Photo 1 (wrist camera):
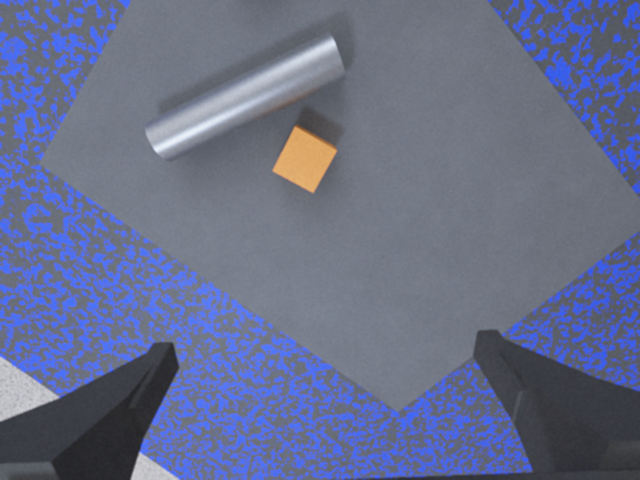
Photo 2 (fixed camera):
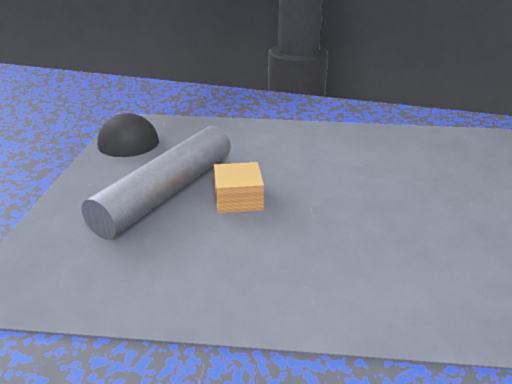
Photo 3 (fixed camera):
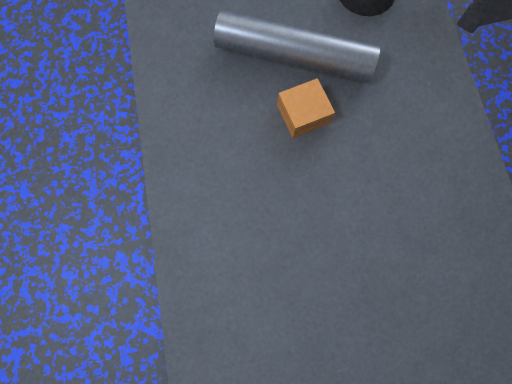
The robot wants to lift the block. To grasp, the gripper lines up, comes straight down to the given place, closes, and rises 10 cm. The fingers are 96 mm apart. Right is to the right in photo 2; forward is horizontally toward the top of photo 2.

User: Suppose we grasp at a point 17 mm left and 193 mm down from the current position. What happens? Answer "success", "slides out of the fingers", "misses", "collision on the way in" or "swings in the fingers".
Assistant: slides out of the fingers
